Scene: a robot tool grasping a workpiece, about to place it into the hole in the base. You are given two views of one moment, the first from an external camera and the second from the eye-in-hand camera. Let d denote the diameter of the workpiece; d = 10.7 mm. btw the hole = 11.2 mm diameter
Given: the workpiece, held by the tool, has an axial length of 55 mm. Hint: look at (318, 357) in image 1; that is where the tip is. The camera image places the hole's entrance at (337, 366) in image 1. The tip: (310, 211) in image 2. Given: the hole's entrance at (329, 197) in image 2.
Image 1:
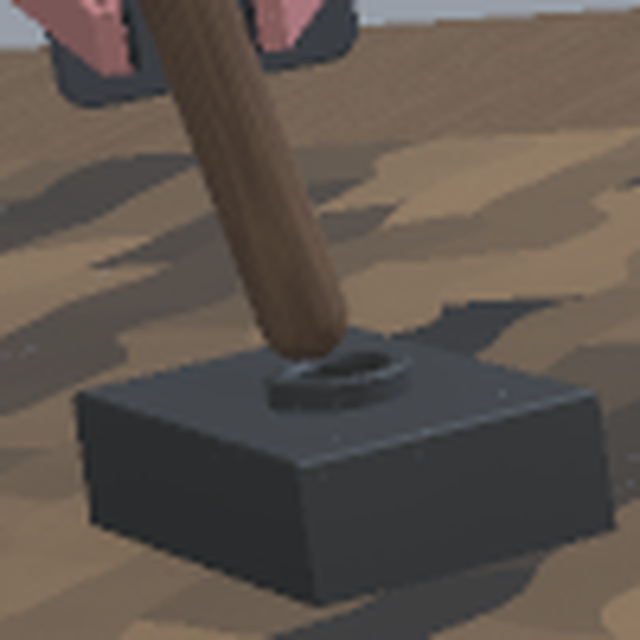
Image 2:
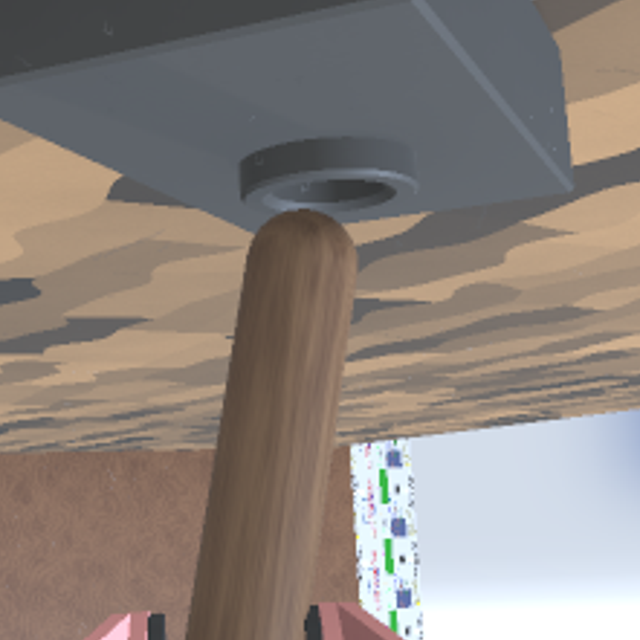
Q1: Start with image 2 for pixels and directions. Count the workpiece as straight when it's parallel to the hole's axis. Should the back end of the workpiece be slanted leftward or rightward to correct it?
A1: It should be slanted rightward.
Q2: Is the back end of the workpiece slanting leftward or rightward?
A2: It slants leftward.
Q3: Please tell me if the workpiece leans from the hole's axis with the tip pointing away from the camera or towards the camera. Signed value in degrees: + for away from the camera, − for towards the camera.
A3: 1
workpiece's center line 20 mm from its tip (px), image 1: (259, 197)
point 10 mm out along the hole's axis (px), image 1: (324, 282)
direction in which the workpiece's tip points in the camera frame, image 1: [0.35, 0.92, 0.17]
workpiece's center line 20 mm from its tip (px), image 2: (278, 419)
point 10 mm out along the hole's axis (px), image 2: (335, 299)
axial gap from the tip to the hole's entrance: 1.3 mm
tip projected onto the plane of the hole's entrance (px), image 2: (309, 198)
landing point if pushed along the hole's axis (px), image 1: (320, 369)
